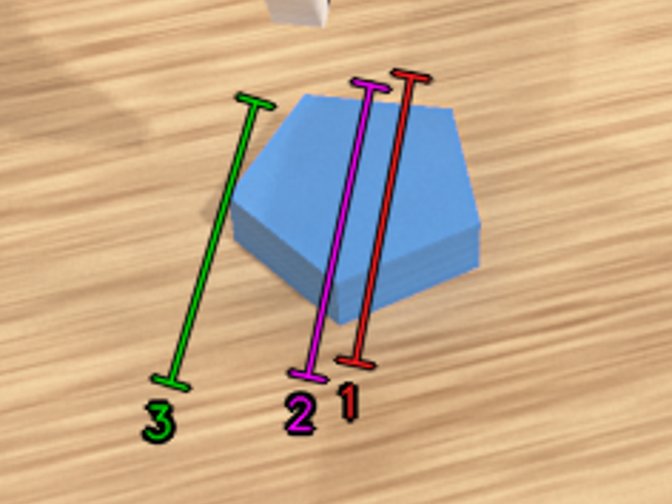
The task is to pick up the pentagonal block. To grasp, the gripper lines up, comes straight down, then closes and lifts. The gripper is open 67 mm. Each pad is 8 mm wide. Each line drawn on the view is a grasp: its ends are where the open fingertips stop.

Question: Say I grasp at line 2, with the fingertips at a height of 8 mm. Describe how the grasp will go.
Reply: It's held firmly, and lifts cleanly.
